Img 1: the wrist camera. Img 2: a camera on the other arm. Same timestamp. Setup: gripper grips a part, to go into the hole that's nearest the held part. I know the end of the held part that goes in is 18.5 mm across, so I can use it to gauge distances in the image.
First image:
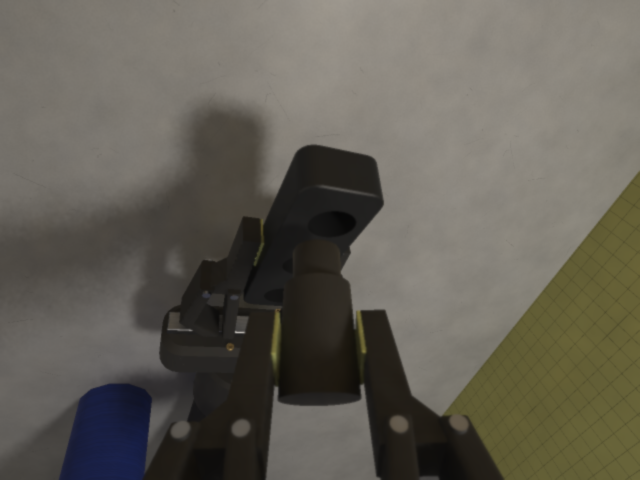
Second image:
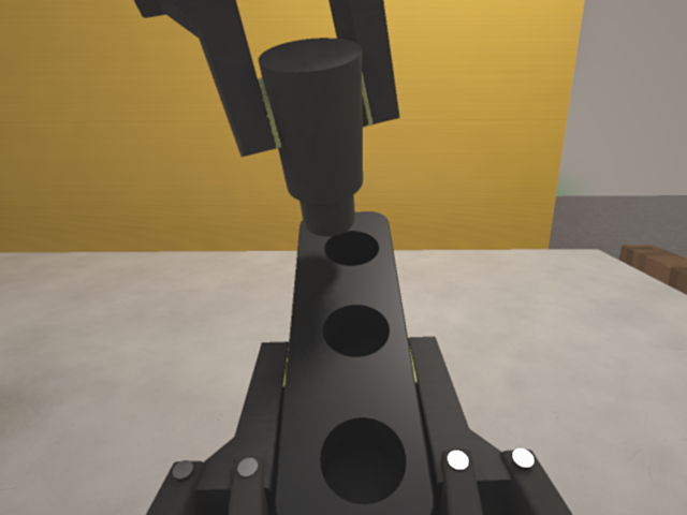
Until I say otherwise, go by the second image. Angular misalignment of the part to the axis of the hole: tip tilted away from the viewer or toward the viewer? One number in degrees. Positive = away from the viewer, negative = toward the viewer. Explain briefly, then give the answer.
If it were straight, the part would be seen about 54° from end-on
It's seen about 53° from end-on
Its back end leans 54 - 53 = 1° toward the viewer, so its tip points away from the viewer
Answer: 1

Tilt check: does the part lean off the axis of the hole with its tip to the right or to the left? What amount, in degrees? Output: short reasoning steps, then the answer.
Tip at (329, 220)
50 mm back along its center line: (312, 76)
If it were straight, that would be at (320, 74)
The difference has a component of 7.7 px to the left
At about 3.62 px/mm, that's 7.7 / 3.62 = 2.1 mm
Its back end leans asin(2.1 / 50) = 2° that way, so its tip points to the right
Answer: 2° right
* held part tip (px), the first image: (316, 250)
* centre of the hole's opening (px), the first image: (331, 224)
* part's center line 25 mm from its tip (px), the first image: (317, 310)
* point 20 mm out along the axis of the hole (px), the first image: (336, 267)
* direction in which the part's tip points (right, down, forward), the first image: [-0.02, -0.86, 0.50]
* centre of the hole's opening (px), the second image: (351, 247)
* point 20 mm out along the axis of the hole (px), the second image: (350, 202)
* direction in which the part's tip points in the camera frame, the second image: [0.07, 0.74, 0.67]
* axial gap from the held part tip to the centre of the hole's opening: 13.1 mm
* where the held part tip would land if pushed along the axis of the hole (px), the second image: (331, 249)
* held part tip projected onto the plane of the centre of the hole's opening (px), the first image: (314, 223)
